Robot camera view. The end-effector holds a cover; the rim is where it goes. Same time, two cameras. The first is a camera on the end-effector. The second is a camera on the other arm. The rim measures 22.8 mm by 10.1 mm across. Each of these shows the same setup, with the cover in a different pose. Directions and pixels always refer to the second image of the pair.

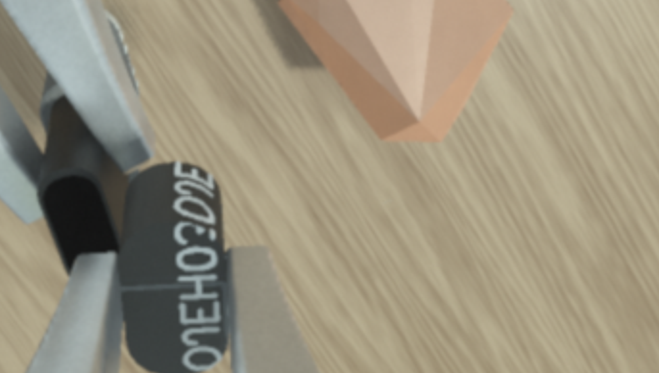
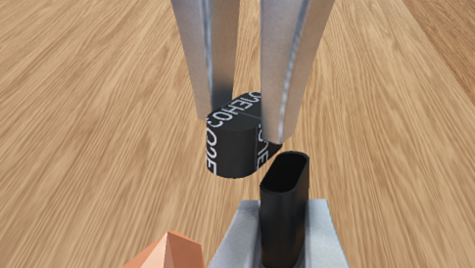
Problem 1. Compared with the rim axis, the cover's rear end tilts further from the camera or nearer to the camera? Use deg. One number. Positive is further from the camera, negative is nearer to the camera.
-1
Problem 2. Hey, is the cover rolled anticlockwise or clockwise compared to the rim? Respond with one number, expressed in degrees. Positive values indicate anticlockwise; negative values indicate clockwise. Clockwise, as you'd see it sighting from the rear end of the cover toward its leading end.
-12
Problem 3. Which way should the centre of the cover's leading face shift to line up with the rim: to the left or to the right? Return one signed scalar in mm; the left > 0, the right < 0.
-11.1

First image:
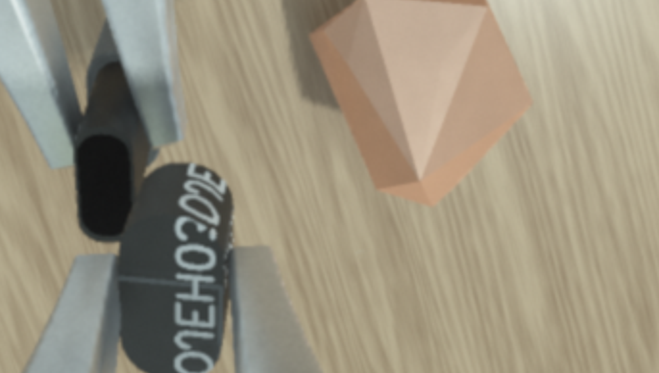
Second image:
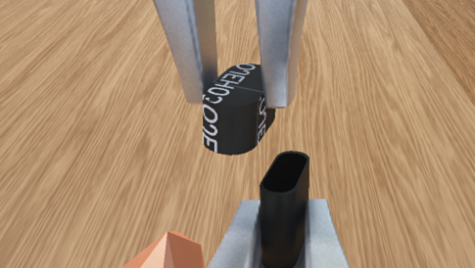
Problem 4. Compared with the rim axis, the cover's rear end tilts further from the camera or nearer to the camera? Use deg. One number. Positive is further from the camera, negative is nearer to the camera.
-4
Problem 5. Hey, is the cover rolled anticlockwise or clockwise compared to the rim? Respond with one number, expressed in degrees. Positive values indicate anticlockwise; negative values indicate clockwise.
-1
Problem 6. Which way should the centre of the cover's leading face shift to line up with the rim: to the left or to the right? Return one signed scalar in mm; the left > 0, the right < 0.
-12.4

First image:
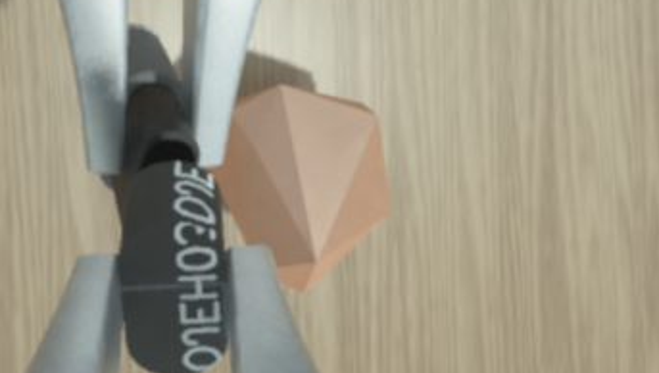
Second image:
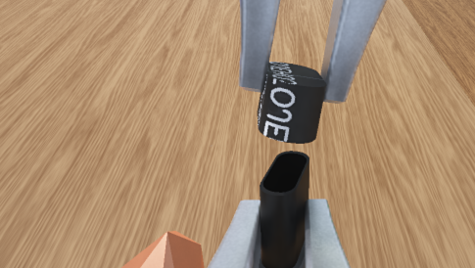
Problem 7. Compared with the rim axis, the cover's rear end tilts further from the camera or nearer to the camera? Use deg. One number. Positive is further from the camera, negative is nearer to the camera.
+9
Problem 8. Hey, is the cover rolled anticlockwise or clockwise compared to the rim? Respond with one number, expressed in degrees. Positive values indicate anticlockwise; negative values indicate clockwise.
+20
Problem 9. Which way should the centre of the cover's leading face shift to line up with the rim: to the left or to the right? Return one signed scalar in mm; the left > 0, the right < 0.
-0.2

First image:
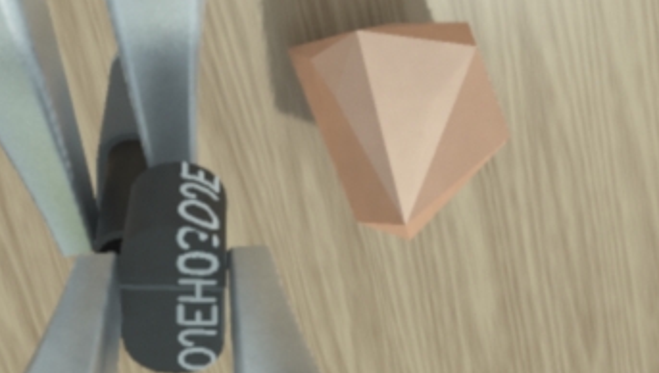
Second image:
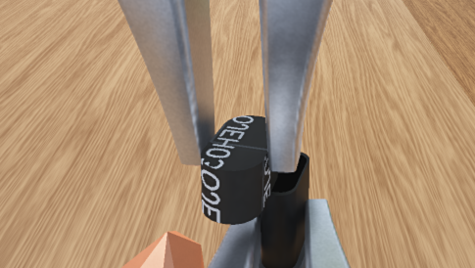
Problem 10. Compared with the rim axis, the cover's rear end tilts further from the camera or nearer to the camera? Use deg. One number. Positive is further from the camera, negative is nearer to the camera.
-1
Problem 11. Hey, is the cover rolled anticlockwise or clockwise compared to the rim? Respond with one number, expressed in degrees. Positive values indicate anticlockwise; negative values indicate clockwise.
+3
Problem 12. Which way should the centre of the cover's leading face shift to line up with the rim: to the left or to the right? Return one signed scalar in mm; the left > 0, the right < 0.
-11.7

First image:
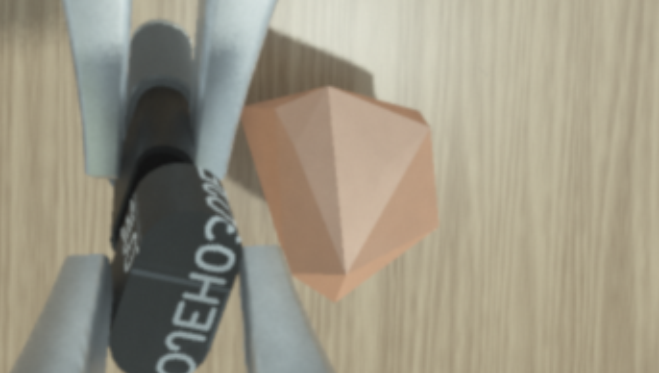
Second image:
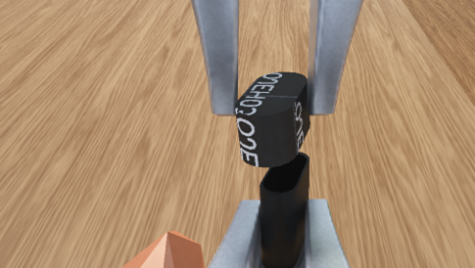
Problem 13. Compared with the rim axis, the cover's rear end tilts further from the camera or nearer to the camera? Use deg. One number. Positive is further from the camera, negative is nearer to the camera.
-1
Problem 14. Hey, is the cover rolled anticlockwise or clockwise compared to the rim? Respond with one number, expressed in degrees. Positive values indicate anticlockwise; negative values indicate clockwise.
0
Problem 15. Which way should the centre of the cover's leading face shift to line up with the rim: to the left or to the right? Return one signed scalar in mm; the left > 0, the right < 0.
-2.2

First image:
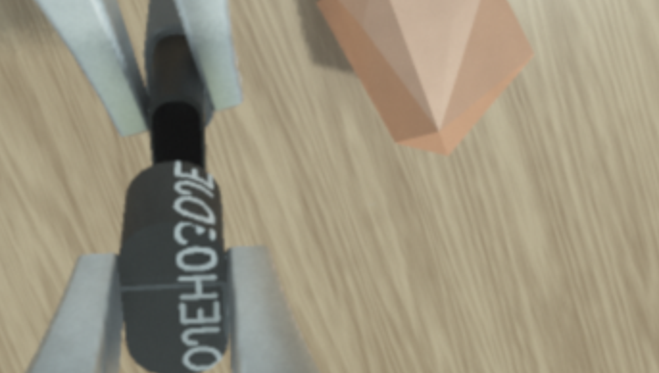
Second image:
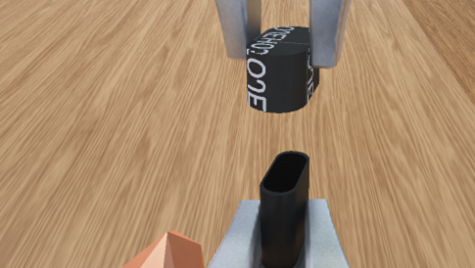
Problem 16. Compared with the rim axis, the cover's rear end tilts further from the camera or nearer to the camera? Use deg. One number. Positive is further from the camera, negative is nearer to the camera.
0
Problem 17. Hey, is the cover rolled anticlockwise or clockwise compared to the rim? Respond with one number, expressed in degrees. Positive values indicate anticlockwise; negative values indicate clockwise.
0
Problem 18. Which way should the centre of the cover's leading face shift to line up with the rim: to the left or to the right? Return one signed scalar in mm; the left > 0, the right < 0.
0.0
